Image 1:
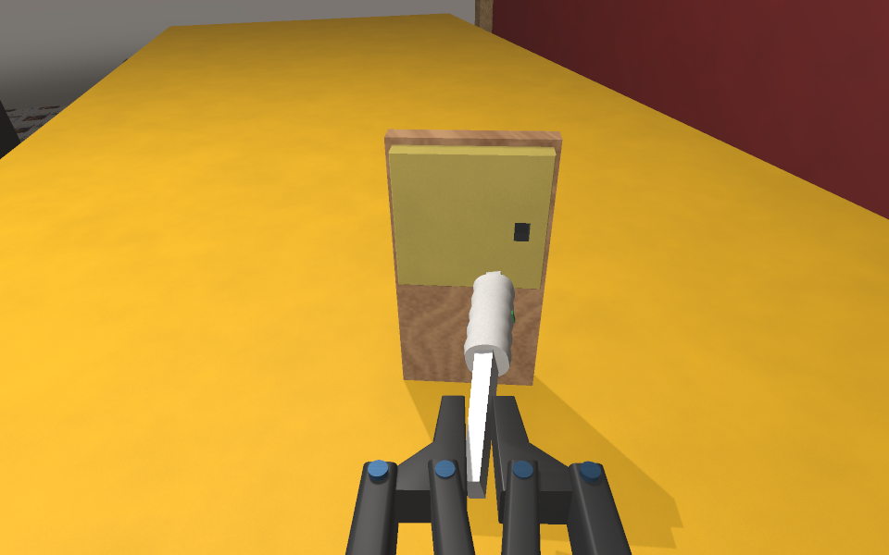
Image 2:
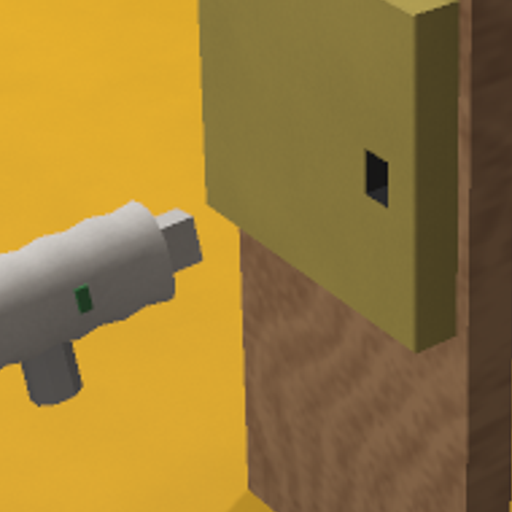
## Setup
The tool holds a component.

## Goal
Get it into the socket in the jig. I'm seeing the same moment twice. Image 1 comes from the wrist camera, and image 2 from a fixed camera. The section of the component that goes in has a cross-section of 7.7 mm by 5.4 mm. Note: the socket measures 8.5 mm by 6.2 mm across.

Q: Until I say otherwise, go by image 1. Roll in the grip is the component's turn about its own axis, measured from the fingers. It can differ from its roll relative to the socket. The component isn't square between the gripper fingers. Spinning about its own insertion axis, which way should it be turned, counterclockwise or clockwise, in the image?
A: clockwise
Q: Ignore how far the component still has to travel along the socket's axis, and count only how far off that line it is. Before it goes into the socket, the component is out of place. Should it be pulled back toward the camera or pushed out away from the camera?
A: Pulled back
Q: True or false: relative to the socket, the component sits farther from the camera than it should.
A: True
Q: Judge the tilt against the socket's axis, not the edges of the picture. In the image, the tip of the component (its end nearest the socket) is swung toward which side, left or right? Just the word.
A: right
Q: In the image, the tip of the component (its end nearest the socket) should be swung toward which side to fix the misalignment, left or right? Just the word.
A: left
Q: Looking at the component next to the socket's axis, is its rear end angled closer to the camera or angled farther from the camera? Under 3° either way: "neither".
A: farther
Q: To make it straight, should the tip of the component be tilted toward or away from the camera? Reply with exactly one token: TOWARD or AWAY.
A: AWAY
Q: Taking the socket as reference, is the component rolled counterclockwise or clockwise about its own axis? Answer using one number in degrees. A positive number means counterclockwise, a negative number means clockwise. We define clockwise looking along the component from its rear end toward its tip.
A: 12
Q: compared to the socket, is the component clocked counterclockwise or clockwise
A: counterclockwise
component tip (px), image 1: (495, 279)
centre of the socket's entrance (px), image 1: (521, 232)
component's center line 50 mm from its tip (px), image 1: (484, 386)
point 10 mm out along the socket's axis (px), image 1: (523, 244)
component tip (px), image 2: (190, 234)
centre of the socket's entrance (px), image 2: (376, 178)
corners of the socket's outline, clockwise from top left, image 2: (364, 147), (387, 162), (388, 208), (365, 193)
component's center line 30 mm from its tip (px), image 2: (6, 310)
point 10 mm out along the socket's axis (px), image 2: (324, 198)
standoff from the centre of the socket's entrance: 27.4 mm
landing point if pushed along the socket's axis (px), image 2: (337, 179)
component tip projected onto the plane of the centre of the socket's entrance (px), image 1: (494, 242)
